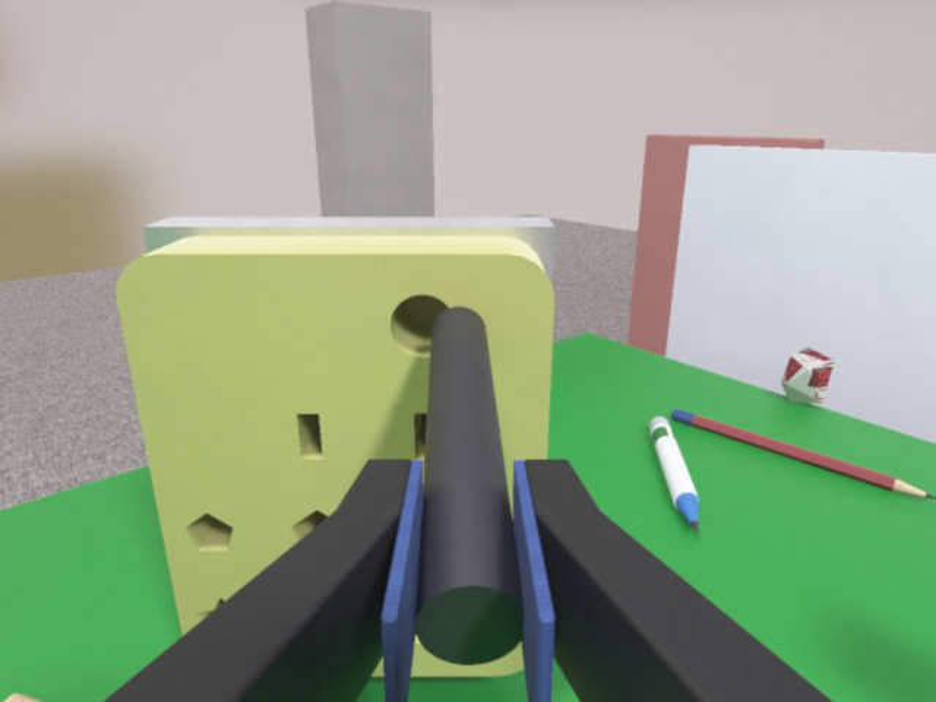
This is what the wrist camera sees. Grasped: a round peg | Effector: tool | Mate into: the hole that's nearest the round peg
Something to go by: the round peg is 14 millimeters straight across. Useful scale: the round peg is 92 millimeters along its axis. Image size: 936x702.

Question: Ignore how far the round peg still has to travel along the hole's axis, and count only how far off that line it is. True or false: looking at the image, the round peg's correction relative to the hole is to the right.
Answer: False
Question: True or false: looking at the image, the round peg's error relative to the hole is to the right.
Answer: True
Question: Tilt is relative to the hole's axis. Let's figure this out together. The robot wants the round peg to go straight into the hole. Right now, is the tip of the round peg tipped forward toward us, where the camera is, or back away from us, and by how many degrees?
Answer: Forward toward us, 5 degrees.
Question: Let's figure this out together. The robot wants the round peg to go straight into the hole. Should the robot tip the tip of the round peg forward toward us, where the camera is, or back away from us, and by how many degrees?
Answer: Back away from us, 5 degrees.
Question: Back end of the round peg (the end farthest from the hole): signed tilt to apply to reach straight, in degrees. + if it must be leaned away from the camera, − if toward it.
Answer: -5°
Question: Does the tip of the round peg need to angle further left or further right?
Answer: Further right
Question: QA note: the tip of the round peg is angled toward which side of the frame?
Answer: Left
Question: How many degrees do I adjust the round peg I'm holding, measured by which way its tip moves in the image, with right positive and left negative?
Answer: 2°
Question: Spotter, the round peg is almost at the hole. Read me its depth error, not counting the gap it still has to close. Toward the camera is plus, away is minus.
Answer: +1.4 mm
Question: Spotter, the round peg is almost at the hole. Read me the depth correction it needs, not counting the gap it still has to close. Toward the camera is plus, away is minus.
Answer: -1.4 mm
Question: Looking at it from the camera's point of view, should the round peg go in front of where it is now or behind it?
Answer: behind
